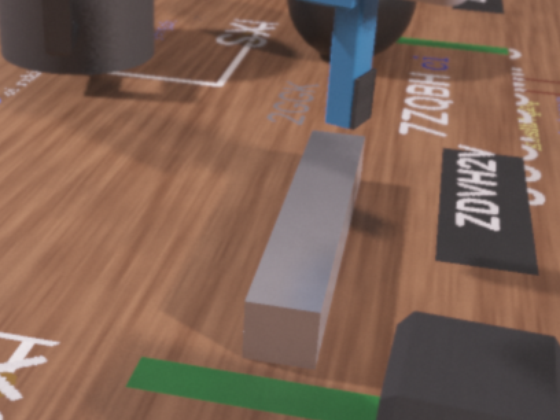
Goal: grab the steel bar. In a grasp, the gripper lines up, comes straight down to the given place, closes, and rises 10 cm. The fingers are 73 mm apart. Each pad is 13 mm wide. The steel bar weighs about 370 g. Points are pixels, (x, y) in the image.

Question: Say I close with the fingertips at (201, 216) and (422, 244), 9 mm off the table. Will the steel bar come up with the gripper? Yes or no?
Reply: Yes
